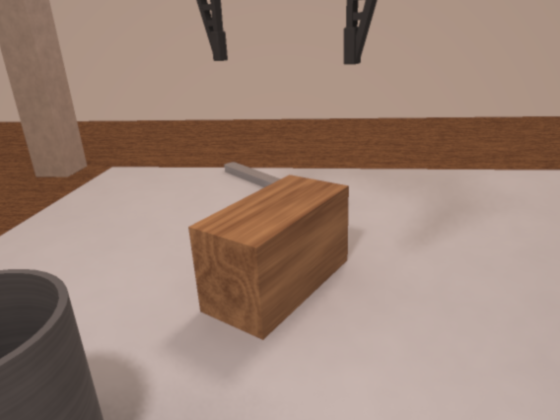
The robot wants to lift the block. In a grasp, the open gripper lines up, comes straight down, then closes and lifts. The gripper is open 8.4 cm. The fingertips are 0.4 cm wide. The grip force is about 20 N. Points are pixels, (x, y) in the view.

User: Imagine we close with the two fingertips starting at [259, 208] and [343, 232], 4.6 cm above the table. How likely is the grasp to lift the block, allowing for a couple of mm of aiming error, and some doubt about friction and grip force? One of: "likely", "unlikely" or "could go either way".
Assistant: likely
